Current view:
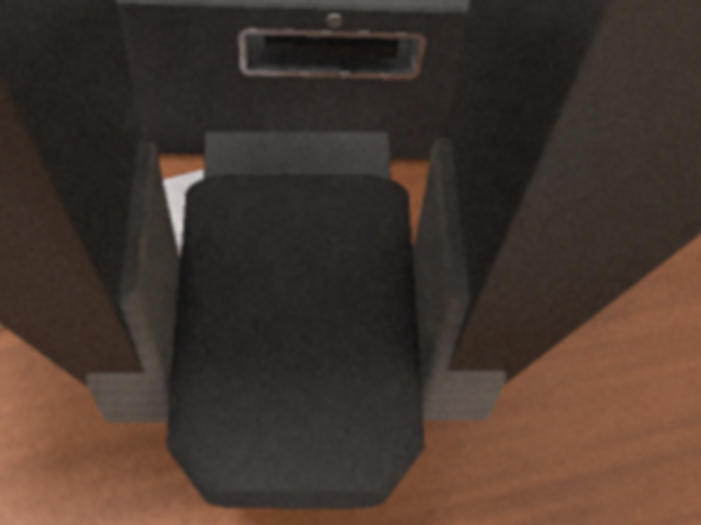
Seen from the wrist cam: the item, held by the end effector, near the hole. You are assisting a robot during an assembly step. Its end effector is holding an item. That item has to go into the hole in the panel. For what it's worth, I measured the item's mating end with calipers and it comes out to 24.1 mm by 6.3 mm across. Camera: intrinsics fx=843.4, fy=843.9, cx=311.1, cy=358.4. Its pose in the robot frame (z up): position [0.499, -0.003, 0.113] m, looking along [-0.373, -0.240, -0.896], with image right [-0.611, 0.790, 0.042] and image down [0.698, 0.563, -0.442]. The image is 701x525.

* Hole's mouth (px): [331, 54]
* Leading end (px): [297, 146]
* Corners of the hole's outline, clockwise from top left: [244, 33], [420, 38], [413, 74], [245, 70]
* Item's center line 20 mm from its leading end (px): [296, 274]
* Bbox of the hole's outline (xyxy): [244, 33, 420, 74]
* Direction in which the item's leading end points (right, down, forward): [0.00, -0.91, 0.42]
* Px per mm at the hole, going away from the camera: 5.3
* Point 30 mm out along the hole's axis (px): [335, 227]
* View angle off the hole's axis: 44.0°
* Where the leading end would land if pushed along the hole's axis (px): [297, 53]
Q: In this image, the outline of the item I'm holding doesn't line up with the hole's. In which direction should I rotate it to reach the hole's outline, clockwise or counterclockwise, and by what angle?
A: Clockwise, 2.0°.
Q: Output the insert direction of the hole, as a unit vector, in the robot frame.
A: [-0.79, -0.62, 0.00]
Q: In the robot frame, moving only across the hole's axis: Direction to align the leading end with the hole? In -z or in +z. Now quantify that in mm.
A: 0.0 mm
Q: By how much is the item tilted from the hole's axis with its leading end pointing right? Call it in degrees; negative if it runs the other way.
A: +0.4
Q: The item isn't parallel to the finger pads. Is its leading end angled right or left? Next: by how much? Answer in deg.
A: 0.5° right
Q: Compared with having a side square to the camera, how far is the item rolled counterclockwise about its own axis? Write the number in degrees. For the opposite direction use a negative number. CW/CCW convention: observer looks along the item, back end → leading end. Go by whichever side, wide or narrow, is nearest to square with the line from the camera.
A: +0.6
